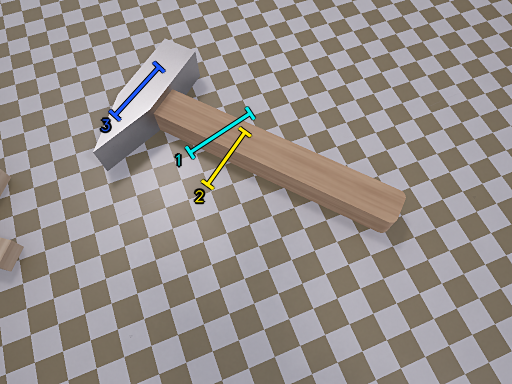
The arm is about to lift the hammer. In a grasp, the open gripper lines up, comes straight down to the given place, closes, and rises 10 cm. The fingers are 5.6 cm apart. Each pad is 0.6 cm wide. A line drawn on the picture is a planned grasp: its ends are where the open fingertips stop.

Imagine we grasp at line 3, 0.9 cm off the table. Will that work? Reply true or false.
false
